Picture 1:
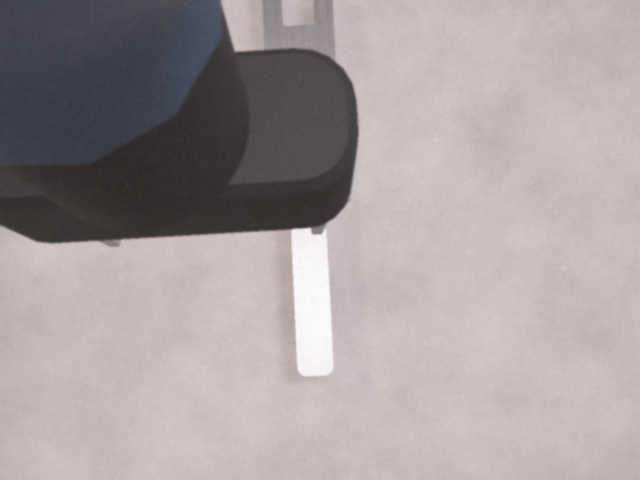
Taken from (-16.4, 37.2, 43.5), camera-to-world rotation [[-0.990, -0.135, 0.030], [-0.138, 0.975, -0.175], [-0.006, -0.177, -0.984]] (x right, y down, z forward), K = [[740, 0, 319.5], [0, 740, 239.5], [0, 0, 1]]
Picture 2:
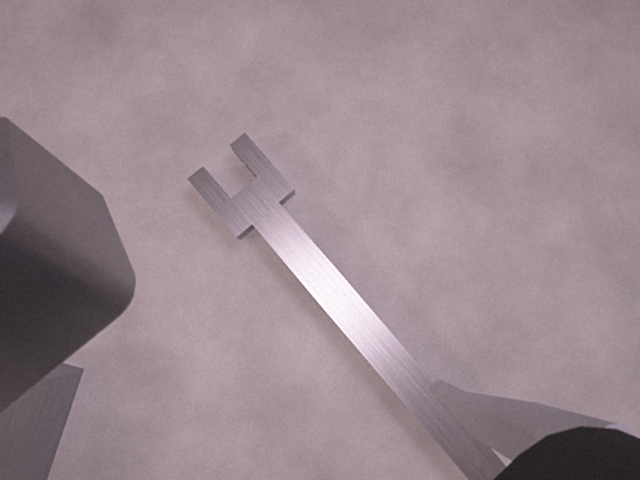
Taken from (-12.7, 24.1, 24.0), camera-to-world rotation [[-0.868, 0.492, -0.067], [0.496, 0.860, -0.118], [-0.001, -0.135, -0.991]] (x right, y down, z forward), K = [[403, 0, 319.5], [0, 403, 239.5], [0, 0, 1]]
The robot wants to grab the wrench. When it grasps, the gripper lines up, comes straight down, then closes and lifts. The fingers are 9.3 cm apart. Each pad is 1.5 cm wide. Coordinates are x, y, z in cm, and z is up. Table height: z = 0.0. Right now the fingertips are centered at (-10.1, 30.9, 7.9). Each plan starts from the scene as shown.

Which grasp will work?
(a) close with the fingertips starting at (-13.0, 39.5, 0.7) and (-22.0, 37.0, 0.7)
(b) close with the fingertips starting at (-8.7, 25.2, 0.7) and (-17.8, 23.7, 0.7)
(b)

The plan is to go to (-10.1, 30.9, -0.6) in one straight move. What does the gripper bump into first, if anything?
The wrench

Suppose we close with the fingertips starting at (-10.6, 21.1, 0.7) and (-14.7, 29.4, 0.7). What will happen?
A finger hits the wrench on the way in.

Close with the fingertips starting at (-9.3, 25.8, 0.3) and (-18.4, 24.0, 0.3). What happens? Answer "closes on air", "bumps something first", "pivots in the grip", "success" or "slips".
success

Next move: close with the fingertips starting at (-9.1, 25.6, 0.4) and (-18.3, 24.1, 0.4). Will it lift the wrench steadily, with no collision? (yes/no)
yes

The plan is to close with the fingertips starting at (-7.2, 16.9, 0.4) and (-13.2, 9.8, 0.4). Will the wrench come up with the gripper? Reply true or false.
false

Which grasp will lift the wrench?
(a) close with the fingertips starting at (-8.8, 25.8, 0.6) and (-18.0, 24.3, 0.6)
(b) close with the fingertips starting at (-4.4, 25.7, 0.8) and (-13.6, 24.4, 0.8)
(a)

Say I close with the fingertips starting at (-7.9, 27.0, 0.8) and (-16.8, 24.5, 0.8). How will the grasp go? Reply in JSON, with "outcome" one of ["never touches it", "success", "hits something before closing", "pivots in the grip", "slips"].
{"outcome": "success"}

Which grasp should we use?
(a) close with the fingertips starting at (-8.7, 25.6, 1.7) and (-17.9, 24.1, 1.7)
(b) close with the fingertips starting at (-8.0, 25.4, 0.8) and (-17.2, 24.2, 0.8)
(b)
